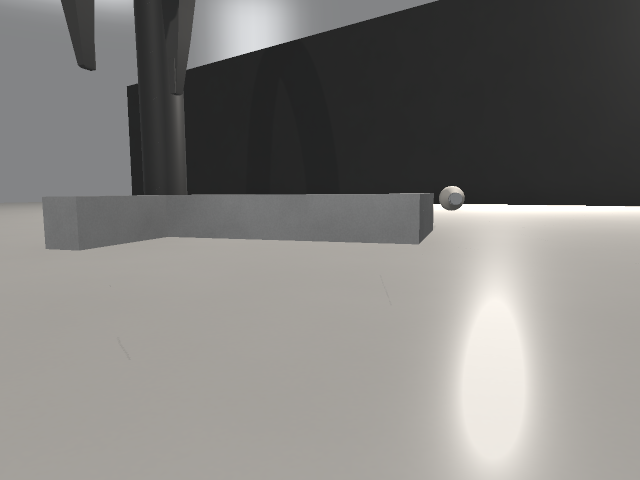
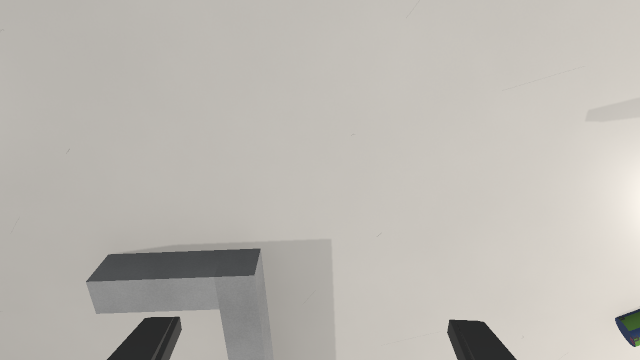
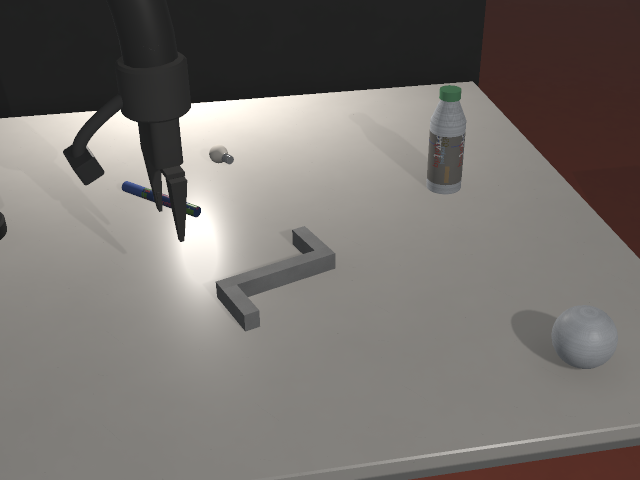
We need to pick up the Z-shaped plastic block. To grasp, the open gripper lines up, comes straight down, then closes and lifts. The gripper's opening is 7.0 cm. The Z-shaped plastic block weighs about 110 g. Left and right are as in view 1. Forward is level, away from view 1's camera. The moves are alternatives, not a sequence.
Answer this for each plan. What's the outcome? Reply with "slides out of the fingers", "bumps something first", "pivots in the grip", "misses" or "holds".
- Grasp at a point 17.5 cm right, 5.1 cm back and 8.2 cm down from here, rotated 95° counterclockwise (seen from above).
holds
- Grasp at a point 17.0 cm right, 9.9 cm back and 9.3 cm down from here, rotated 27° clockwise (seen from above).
slides out of the fingers
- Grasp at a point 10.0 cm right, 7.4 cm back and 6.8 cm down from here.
misses
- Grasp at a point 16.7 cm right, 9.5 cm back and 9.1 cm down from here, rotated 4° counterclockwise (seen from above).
bumps something first
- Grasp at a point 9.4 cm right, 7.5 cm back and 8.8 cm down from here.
holds
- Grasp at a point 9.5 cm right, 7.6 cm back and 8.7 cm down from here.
holds
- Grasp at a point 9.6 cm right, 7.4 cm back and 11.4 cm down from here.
bumps something first
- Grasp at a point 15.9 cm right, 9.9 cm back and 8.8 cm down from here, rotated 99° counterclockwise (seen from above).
bumps something first
